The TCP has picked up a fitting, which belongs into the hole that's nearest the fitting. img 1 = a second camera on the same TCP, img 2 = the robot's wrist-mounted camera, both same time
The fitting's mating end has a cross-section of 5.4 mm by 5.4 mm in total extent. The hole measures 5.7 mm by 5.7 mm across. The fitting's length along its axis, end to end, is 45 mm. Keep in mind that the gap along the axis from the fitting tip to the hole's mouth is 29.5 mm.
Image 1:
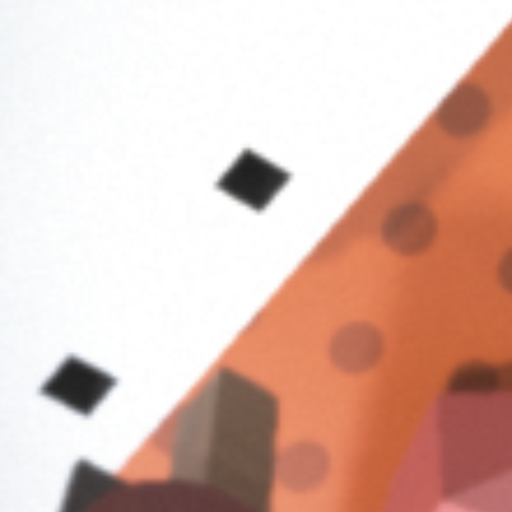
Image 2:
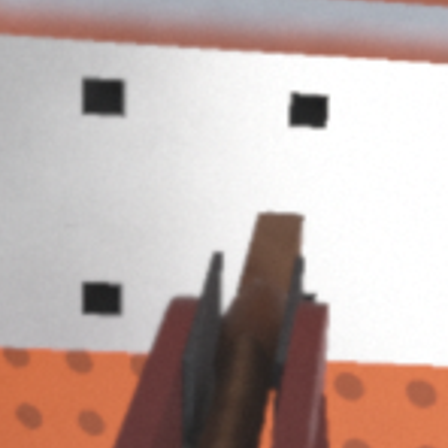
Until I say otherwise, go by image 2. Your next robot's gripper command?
It's lined up and straight, so push it straight in.
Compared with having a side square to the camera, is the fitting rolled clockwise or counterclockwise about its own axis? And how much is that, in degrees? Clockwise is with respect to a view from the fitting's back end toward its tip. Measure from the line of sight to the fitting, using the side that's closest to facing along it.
counterclockwise, 8°
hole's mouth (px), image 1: (253,180)
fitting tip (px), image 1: (231,389)
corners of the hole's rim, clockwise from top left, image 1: (245,142), (298,174), (261,218), (207,187)
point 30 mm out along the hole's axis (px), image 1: (229,392)
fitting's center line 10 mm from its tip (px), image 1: (220,478)
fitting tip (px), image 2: (282,224)
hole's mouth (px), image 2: (308,110)
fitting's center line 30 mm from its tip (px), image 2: (242,395)
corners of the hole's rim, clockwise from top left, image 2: (289,90), (331,93), (328,130), (286,127)
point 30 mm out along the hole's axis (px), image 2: (281,227)
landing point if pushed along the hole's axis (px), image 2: (309,109)
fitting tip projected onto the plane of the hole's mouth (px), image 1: (254,181)
